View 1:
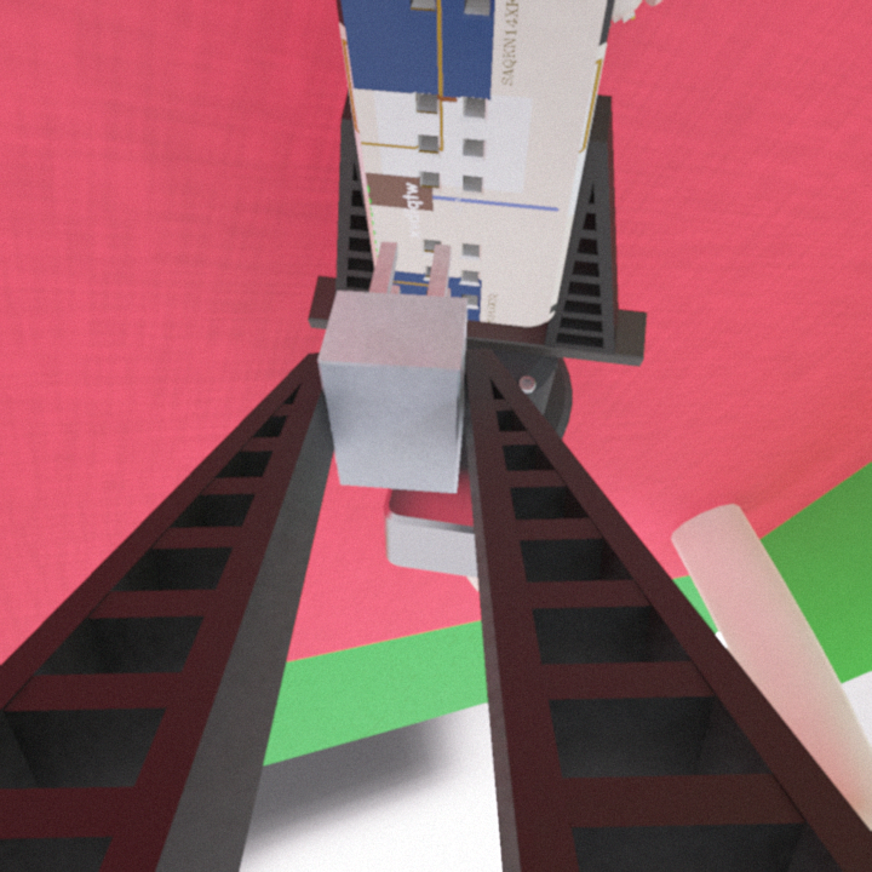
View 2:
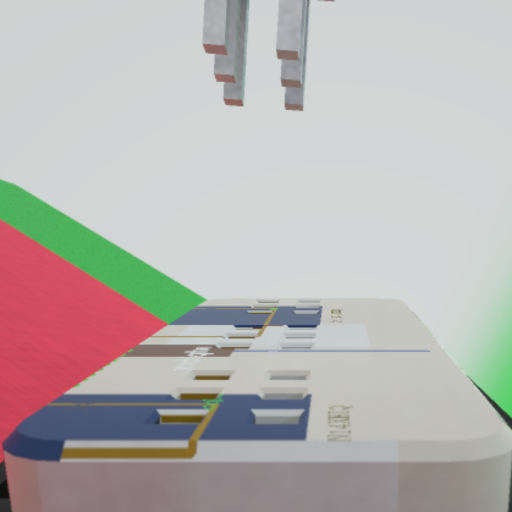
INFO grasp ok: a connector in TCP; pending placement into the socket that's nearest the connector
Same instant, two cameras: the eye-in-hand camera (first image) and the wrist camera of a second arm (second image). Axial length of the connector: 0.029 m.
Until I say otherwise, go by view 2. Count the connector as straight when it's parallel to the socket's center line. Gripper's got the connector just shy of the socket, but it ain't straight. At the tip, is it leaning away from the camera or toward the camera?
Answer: Toward
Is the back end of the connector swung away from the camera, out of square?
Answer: Yes
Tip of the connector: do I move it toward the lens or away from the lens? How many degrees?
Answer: Away from the lens, 11°
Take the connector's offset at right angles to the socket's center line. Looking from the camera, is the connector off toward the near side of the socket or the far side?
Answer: Near side
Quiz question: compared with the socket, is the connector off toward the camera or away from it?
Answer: Toward it
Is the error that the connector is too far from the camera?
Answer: No
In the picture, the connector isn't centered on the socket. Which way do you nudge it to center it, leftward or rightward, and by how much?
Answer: Rightward, 0.6 mm
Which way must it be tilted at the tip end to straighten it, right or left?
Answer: right
